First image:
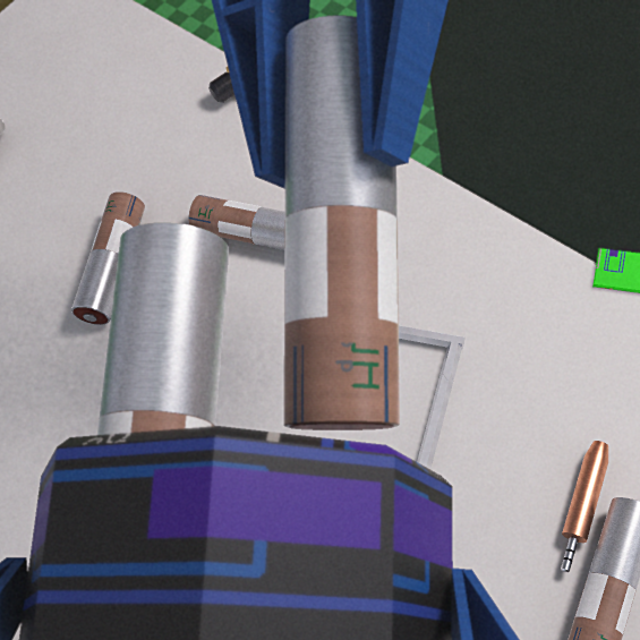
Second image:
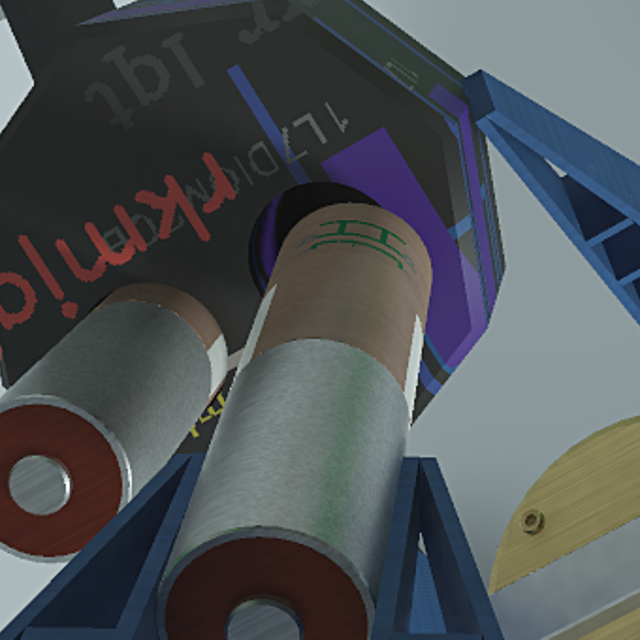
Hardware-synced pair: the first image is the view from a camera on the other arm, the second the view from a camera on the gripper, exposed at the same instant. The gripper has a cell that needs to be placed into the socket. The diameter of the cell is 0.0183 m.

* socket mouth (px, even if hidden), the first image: (316, 465)
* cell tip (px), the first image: (341, 427)
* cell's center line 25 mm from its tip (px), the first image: (341, 272)
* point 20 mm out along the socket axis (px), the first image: (321, 345)
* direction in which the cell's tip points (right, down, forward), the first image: [0.01, 0.99, -0.16]
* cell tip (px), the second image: (354, 272)
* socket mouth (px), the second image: (325, 257)
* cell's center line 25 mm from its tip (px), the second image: (328, 378)
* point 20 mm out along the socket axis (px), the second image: (290, 308)
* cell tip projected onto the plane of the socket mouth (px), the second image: (363, 259)
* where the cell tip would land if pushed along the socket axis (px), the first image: (340, 463)

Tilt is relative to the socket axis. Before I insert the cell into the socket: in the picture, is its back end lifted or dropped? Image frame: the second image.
Dropped

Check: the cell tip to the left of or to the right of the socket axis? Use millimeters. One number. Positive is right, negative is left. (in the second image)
4.6

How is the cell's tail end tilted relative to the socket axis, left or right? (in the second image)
right

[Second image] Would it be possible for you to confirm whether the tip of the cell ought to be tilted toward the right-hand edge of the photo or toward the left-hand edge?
It ought to be tilted toward the right-hand edge.

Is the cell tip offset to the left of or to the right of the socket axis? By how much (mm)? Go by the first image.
3.8 mm right
